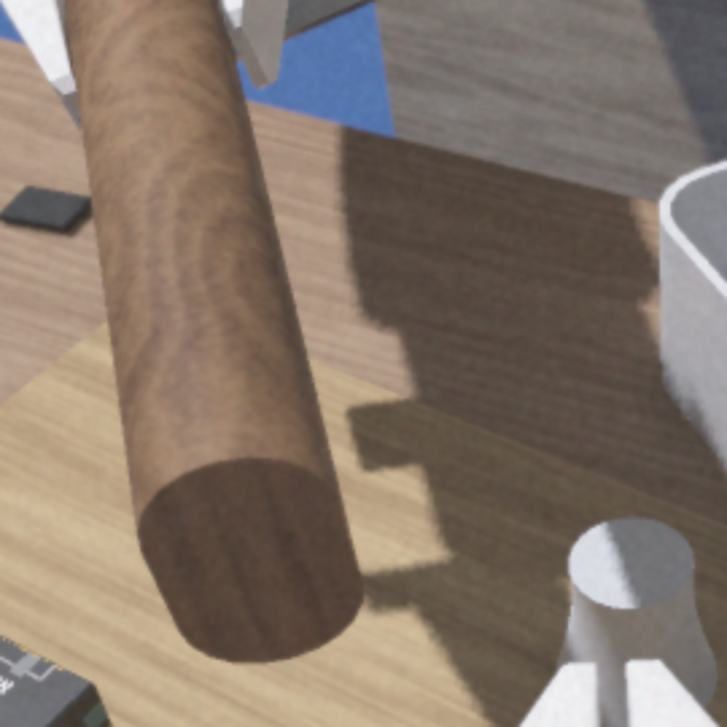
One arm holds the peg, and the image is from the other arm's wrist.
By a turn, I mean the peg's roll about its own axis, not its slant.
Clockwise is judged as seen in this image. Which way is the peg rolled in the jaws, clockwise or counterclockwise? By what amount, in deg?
clockwise, 9 deg
